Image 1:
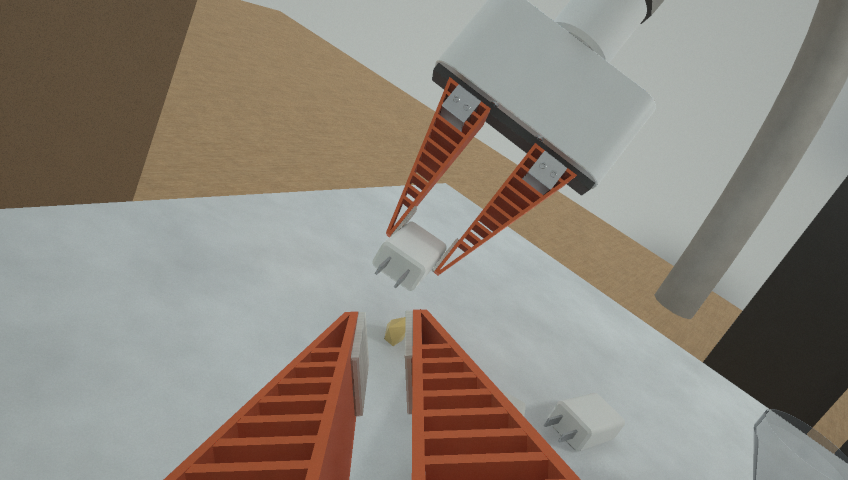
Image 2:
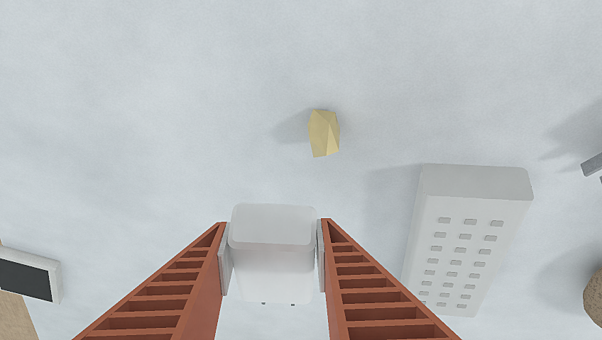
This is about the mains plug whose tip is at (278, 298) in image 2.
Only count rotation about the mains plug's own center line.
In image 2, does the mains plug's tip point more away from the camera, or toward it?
Away
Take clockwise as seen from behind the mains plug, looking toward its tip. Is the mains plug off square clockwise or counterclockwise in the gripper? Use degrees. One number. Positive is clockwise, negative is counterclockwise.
+5
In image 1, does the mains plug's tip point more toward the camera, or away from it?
Toward
